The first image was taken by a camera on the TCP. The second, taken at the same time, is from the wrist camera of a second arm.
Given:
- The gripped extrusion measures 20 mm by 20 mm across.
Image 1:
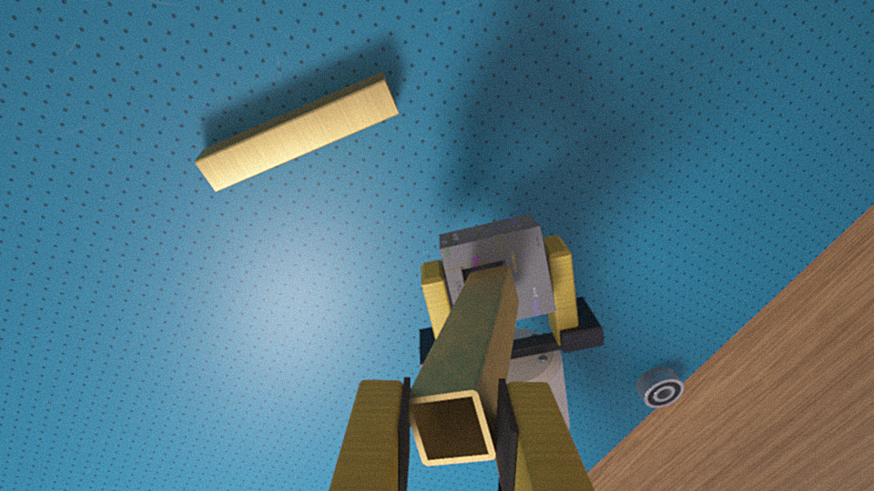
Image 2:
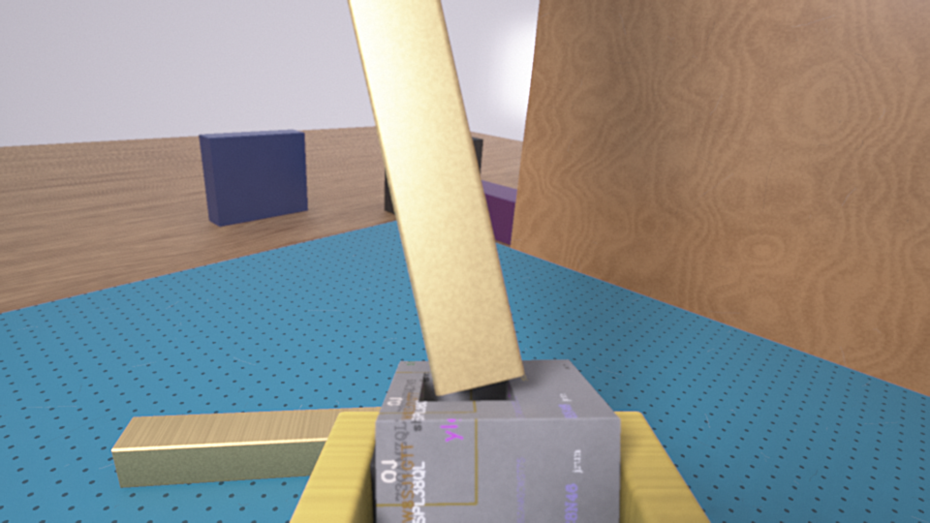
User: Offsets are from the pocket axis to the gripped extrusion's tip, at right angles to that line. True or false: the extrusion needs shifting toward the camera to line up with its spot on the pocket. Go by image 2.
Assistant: False

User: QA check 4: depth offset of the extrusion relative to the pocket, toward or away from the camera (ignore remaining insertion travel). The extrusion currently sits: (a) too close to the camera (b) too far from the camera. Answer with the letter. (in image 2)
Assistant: a

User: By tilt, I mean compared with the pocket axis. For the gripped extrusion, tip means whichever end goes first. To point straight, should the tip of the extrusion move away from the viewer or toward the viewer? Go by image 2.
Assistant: away

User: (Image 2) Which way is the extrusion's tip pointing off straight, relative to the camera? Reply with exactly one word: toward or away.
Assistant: toward

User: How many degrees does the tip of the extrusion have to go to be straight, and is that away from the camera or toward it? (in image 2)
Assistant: 3°, away from the camera

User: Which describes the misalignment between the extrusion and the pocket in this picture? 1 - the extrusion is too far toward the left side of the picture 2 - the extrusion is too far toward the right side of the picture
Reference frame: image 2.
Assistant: 2

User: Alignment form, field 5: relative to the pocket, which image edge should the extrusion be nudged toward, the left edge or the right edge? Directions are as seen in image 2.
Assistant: Left edge

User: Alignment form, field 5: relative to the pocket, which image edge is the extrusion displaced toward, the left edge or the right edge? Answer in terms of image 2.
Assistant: Right edge

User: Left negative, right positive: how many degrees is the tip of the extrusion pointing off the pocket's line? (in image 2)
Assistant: 13°

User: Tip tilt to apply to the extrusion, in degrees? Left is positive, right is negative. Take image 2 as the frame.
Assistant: +13°
